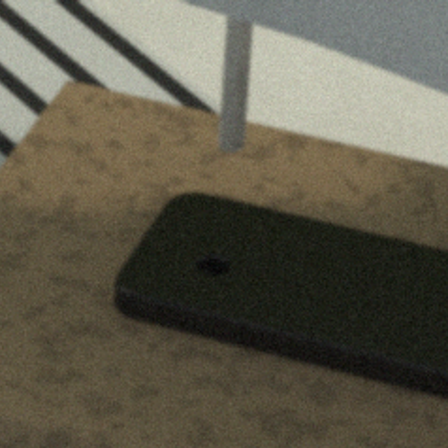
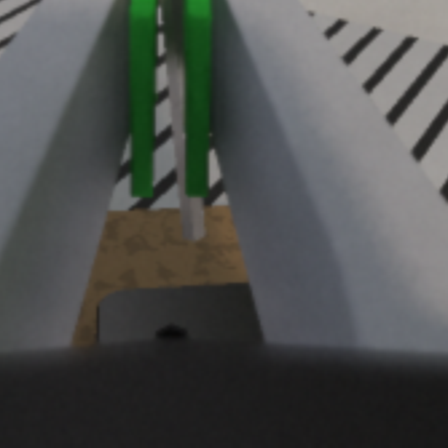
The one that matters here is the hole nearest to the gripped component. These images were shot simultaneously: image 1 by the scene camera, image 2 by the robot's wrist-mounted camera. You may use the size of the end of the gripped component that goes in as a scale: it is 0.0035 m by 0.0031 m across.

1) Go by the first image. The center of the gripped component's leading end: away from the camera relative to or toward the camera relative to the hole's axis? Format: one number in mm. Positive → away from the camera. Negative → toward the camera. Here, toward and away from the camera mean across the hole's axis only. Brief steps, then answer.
The first image: tip at x=231, y=146, hole at x=214, y=264
The second image: tip at x=194, y=234, hole at x=172, y=337
Let g be the gap along the axis, d the offset away from the first image's camera, and s the offset to the right in the first image
s ≈ 0.6 mm
In the first image it looks 14.9 mm out along the axis: 0.83 g + 0.56 d = 14.9
In the second image it looks 2.9 mm across the axis (right is positive): 0.94 d + 0.35 s = 2.9
Solving: g = 16.0 mm, d = 2.9 mm
=> 2.9
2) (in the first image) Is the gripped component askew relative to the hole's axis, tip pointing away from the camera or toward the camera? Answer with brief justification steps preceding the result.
If it were straight, the gripped component would be seen about 58° from end-on
It's seen about 53° from end-on
Its tail end leans 58 - 53 = 5° toward the camera, so its tip points away from the camera
=> Away
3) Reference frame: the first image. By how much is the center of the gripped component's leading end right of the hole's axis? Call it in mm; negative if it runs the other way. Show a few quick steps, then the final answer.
Tip at x=231, y=146, hole at x=214, y=264
Gap along the axis ≈ 16.0 mm
Pushed straight in, it lands at x=220, y=252
Its miss has a component of 4.9 px right
Scale that way ≈ 7.8 px/mm
Offset = 4.9 / 7.8 = 0.6 mm
=> 0.6
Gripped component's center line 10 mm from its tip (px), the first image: x=235, y=81
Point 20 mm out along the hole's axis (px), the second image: x=173, y=210
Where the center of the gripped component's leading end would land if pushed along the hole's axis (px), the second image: x=192, y=334
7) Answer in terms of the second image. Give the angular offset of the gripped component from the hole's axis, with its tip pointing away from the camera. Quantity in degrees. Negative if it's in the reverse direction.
1
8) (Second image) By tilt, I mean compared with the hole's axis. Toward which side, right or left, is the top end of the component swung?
left
